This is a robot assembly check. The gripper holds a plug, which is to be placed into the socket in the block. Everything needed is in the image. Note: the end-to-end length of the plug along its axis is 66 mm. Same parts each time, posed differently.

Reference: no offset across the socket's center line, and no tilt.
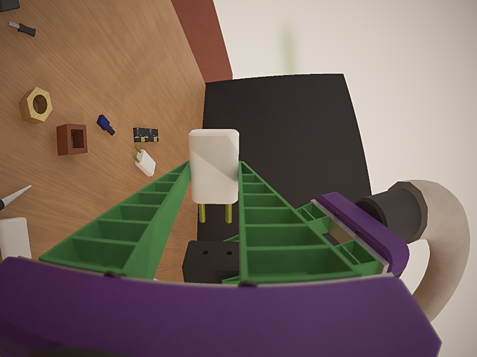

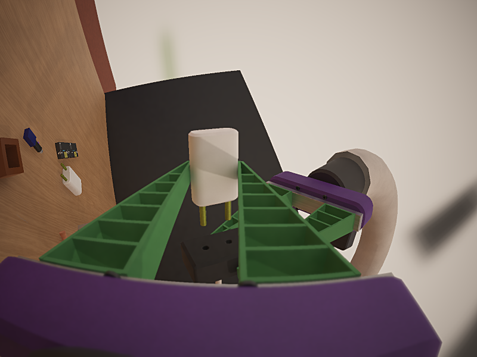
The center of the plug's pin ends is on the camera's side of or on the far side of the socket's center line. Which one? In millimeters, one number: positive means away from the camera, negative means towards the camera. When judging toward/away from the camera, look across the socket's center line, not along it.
-0.1

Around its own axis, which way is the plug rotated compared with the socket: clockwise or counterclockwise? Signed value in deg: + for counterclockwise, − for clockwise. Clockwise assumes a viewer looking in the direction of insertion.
0.0

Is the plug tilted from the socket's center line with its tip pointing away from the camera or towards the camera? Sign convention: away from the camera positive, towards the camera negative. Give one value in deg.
0.3

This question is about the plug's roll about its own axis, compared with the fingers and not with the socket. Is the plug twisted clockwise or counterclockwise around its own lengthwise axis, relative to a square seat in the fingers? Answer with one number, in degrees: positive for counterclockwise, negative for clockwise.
26.6

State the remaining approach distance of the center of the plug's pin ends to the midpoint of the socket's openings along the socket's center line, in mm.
19.8 mm
